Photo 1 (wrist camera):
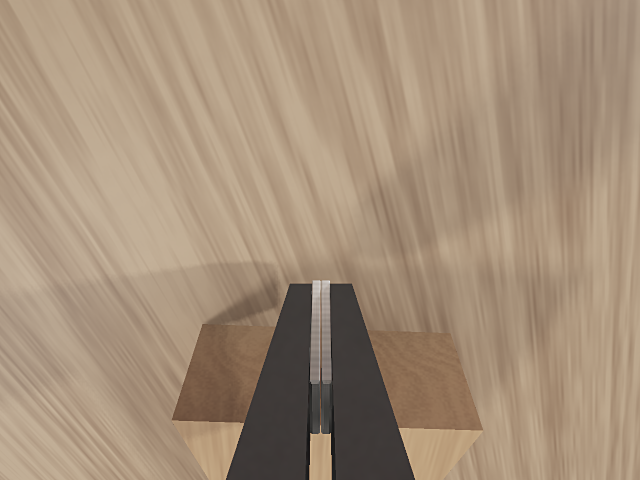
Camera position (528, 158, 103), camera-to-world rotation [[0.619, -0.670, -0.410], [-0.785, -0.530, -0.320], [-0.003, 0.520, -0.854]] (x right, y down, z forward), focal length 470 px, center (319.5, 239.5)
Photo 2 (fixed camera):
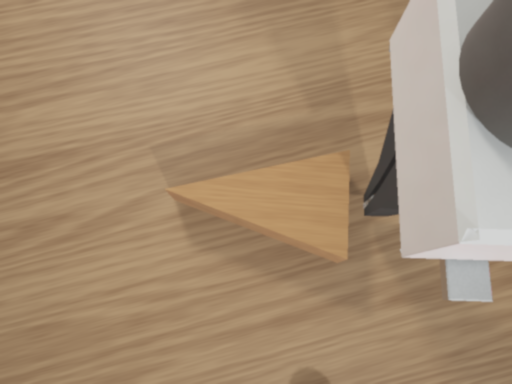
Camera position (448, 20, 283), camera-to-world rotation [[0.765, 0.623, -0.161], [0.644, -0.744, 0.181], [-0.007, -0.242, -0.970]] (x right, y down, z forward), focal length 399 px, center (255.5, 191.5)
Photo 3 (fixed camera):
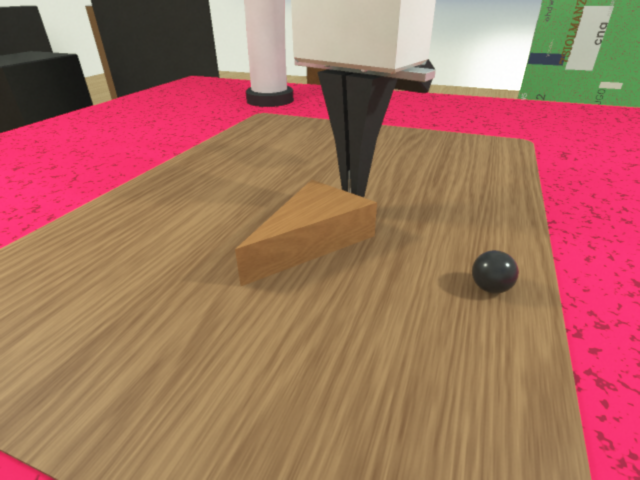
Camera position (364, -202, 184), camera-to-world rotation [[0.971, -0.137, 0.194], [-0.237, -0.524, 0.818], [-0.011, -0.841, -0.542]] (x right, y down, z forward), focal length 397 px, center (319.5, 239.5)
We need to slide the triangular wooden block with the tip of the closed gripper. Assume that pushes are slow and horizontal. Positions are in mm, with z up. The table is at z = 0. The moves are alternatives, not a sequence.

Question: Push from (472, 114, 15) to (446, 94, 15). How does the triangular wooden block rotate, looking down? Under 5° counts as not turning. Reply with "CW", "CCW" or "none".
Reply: none

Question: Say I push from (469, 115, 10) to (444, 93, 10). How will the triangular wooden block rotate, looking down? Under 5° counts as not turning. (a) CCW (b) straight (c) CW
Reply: b

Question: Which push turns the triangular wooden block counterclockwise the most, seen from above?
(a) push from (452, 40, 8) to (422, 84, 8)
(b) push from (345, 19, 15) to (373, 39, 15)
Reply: (a)

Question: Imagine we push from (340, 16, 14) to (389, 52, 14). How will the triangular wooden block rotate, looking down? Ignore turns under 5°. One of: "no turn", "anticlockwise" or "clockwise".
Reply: no turn

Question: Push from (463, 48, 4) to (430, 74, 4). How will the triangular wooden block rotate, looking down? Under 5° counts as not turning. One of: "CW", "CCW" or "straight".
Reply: CCW

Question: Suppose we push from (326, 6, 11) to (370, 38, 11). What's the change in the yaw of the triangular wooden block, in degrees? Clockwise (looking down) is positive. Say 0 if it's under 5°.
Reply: 0

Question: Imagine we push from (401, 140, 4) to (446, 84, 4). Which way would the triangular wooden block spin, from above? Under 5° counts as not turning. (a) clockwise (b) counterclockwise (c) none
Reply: a

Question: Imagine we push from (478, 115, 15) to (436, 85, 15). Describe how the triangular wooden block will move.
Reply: It slides along with almost no turn.
